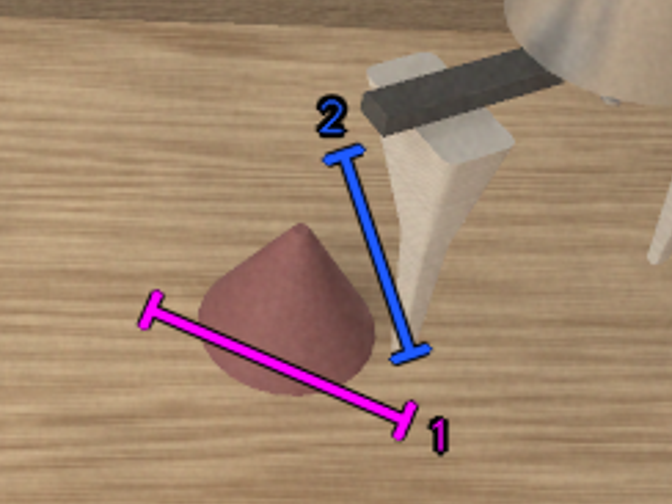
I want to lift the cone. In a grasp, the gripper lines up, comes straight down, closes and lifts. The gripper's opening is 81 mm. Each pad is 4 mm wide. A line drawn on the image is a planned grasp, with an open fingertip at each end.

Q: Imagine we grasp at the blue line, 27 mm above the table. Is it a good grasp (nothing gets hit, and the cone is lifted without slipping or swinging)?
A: No.
